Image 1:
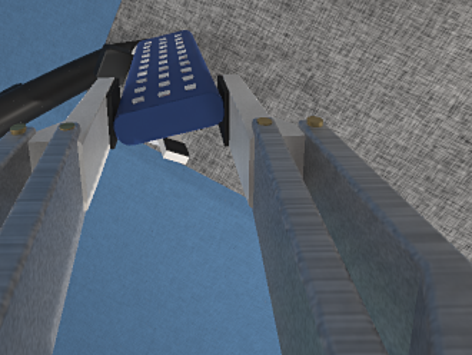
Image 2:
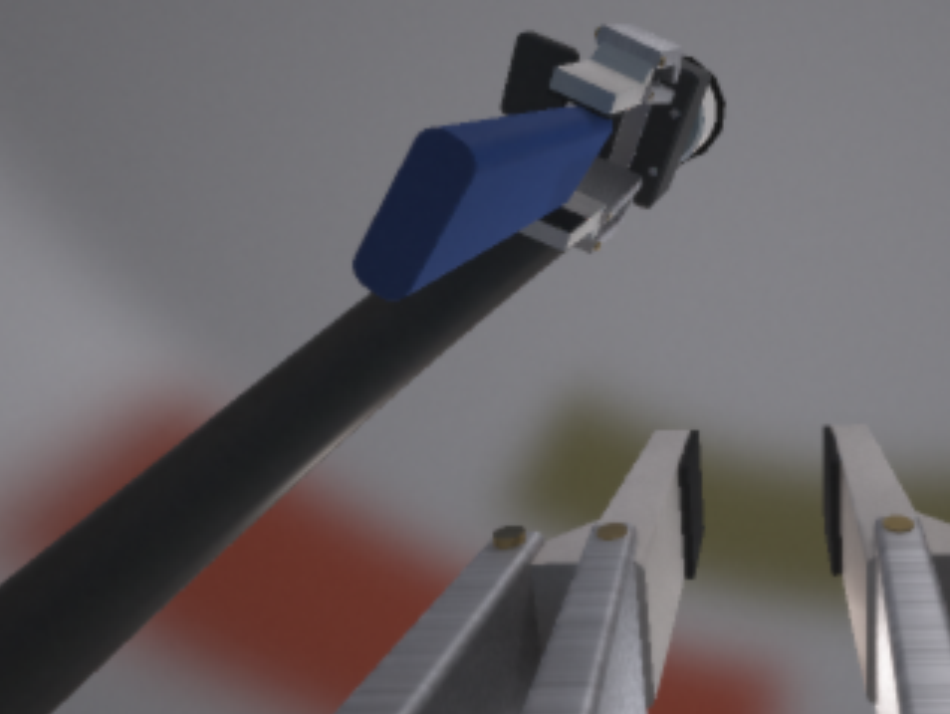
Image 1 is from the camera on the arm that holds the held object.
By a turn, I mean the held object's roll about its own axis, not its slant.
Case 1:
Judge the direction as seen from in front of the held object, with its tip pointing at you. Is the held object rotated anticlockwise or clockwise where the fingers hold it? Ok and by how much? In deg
Clockwise, 12 degrees

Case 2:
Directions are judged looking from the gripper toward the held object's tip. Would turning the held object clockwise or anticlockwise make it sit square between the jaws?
Clockwise

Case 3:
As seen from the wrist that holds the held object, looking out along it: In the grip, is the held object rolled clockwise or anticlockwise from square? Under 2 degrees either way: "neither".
Anticlockwise
